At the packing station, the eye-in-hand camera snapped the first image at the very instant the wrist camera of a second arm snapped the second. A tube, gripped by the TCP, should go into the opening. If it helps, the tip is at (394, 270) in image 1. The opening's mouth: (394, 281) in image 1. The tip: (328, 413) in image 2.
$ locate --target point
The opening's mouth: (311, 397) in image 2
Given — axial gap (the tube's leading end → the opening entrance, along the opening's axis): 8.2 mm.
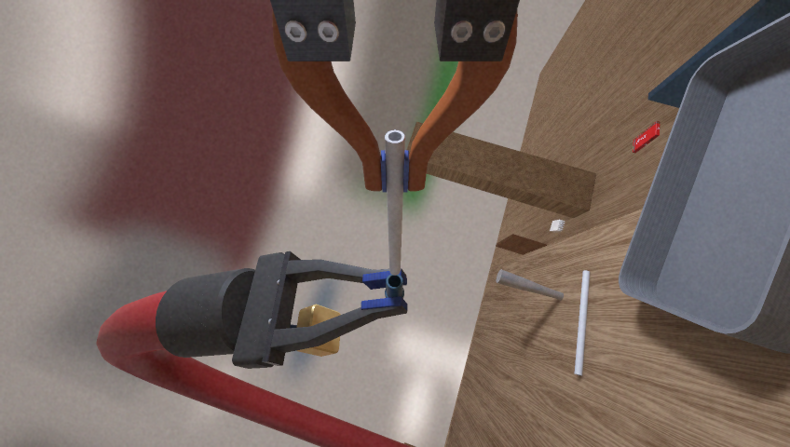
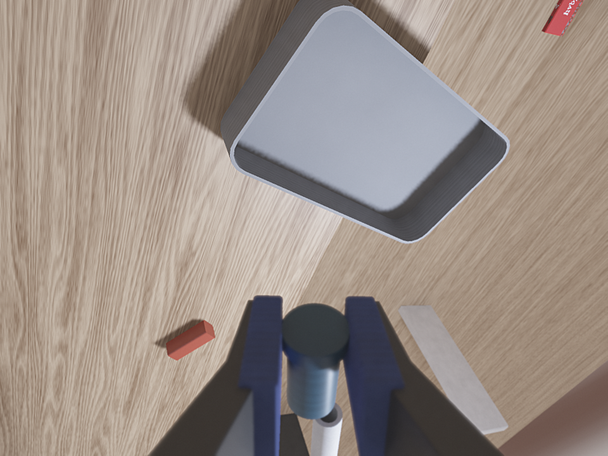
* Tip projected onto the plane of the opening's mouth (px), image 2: (329, 396)
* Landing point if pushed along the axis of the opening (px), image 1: (394, 274)
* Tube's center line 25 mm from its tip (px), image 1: (394, 253)
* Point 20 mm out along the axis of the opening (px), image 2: (308, 436)

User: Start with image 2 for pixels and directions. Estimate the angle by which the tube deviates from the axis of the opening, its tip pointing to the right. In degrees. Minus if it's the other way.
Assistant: 0
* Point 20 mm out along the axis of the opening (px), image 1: (394, 269)

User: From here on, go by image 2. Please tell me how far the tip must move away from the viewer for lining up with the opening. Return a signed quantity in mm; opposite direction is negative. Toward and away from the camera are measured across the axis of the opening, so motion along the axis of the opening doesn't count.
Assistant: -0.9

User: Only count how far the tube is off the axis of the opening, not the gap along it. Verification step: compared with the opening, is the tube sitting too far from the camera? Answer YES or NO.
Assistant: YES
